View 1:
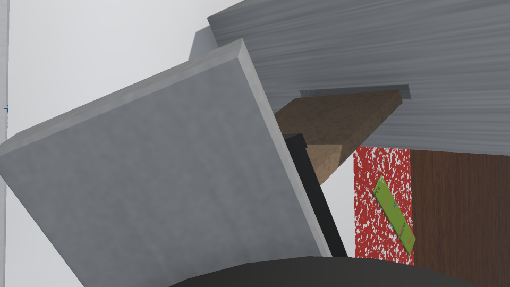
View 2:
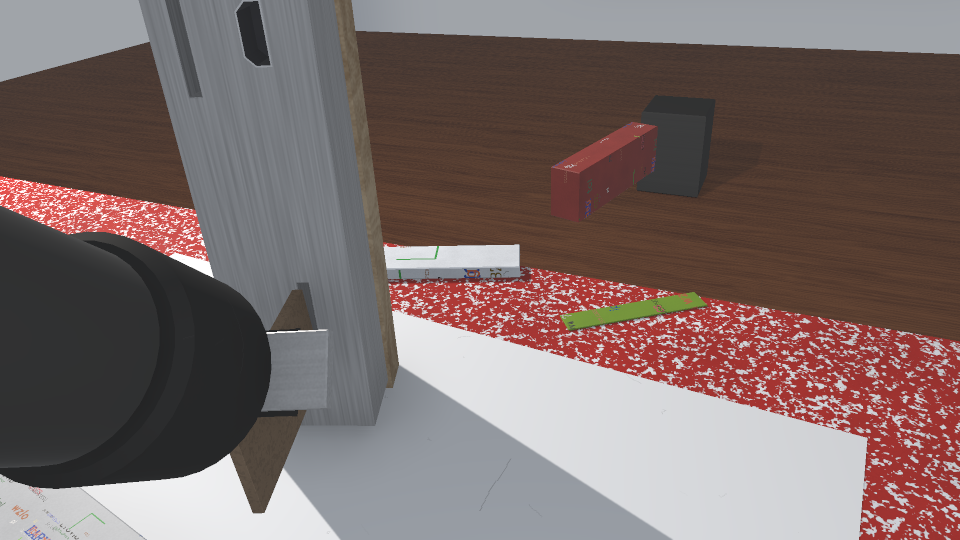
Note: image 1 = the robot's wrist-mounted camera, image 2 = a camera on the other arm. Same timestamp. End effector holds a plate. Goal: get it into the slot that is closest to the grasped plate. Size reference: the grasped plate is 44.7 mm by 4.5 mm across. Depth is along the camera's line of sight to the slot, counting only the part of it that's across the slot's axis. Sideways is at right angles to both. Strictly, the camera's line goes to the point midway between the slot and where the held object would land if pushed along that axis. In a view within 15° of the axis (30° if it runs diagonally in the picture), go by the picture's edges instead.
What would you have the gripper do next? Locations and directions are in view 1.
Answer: Roll the plate 3° clockwise, as seen from its rear end. Then push it straight in.
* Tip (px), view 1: (343, 99)
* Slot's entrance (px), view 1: (348, 94)
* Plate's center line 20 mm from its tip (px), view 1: (311, 126)
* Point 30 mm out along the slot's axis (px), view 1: (303, 136)
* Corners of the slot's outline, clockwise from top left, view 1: (298, 91), (407, 84), (410, 99), (302, 102)
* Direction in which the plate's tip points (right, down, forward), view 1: [0.65, -0.51, 0.57]
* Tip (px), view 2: (308, 330)
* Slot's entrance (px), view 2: (310, 325)
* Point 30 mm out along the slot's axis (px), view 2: (291, 365)
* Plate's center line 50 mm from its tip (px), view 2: (272, 406)
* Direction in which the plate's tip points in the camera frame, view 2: [0.07, -0.52, 0.85]
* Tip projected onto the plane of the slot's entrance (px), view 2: (310, 325)
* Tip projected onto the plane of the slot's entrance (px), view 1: (348, 94)
